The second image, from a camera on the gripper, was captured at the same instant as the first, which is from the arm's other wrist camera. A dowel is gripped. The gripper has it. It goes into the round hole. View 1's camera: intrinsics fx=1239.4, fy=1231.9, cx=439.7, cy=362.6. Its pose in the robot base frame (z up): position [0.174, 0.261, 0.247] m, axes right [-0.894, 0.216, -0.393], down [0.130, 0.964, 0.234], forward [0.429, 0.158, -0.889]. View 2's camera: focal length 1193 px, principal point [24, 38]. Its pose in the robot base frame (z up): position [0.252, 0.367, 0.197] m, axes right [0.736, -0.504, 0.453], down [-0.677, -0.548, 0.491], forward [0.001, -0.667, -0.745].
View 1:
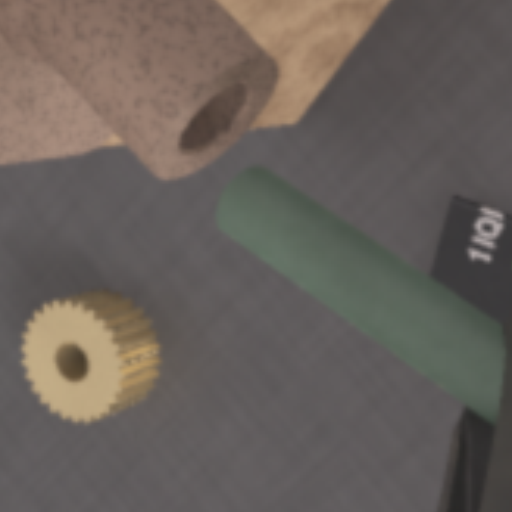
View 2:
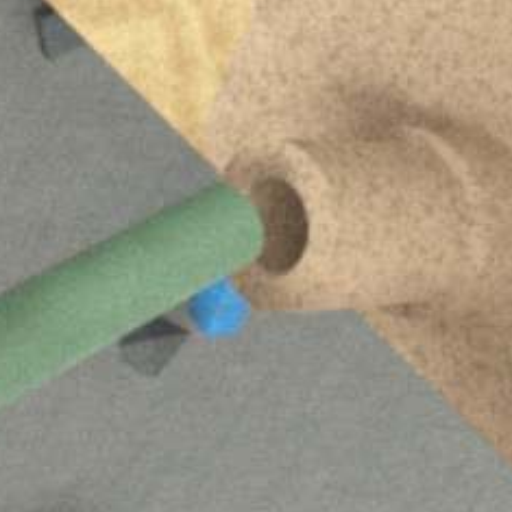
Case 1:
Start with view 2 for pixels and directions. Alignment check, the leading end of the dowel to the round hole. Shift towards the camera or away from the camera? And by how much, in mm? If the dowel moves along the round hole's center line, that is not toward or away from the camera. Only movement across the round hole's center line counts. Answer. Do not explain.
Away, 4.4 mm

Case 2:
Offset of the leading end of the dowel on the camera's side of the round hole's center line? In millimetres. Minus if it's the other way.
4.4

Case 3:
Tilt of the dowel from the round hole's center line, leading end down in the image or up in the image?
Up

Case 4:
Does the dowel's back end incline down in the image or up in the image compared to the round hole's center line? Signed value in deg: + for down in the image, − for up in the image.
20.9
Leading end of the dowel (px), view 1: [245, 200]
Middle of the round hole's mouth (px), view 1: [216, 119]
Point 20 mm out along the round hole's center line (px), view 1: [329, 237]
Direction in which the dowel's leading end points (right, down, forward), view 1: [-0.74, -0.53, 0.42]
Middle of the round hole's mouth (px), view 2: [270, 225]
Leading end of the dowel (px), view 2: [231, 222]
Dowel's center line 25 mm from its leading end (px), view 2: [50, 321]
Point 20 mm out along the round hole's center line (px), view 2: [133, 229]
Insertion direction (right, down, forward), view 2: [0.83, 0.07, 0.55]
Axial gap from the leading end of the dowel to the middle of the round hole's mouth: 10.2 mm
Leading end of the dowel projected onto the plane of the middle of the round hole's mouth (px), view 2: [298, 220]
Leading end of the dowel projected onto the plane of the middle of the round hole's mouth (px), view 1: [187, 139]
